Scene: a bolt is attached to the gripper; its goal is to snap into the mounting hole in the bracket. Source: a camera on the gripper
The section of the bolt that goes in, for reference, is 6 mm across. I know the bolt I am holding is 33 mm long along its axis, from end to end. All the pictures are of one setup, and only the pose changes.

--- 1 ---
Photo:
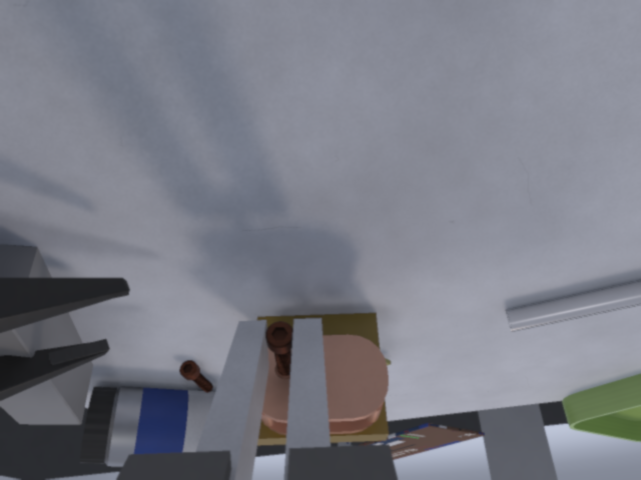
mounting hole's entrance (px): x=285, y=368
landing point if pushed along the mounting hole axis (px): x=285, y=368

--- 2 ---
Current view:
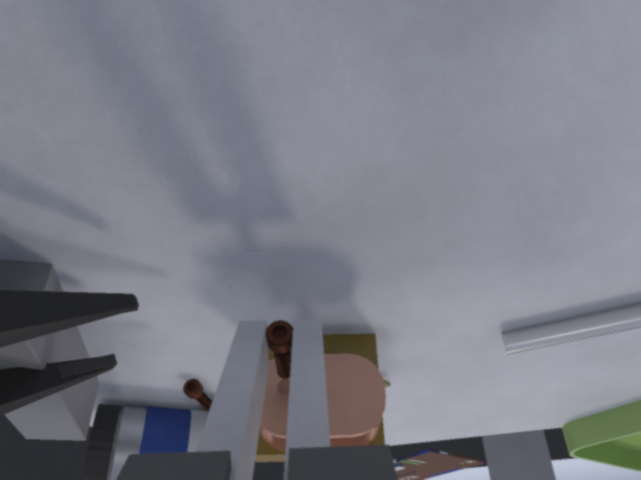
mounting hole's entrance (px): x=286, y=385
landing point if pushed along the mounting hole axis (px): x=286, y=381

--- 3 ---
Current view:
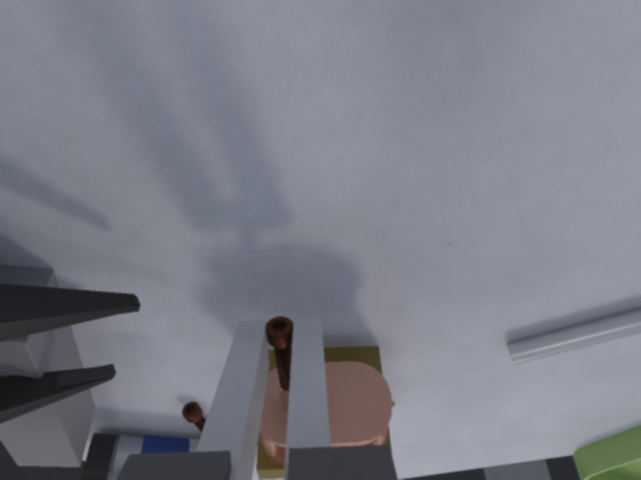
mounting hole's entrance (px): x=289, y=394
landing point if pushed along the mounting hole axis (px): x=289, y=394

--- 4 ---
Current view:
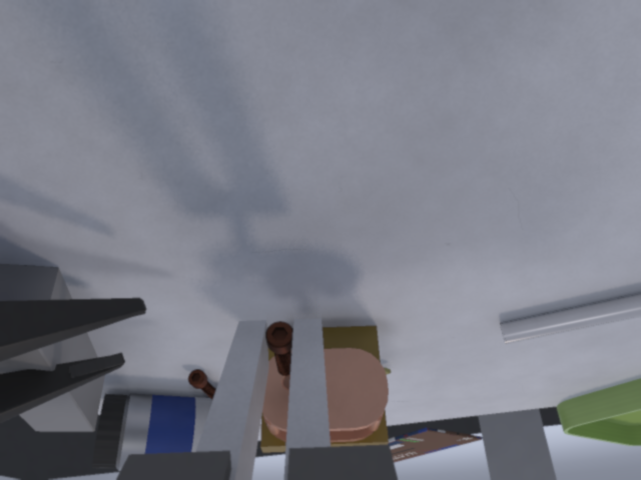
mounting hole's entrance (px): x=291, y=380
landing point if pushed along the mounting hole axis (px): x=287, y=380

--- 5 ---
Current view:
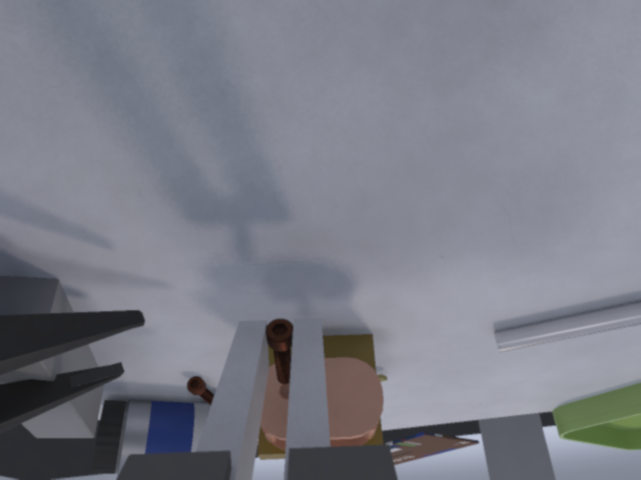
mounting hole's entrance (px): x=287, y=389
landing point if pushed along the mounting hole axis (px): x=287, y=393

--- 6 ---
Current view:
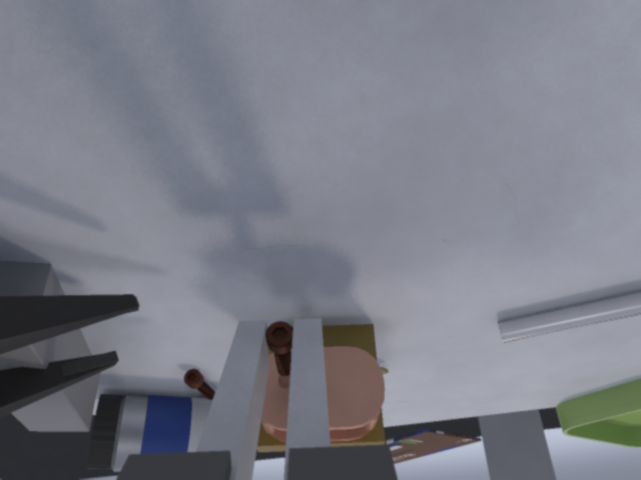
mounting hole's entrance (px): x=286, y=379
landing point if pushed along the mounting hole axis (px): x=286, y=379

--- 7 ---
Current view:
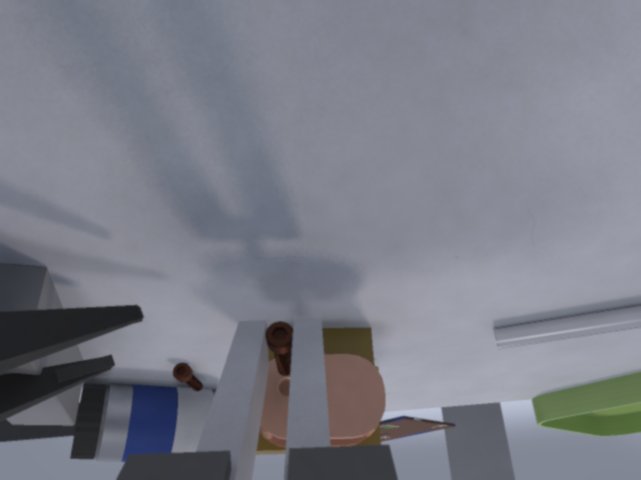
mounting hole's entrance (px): x=287, y=386
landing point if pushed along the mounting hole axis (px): x=285, y=376

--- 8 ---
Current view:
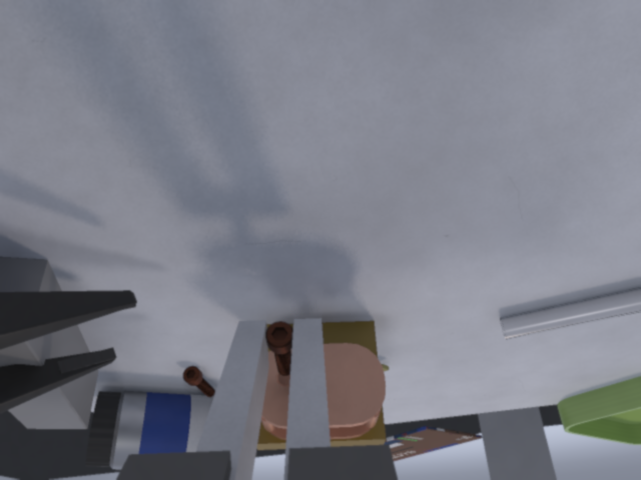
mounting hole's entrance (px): x=286, y=376
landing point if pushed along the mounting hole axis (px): x=286, y=376
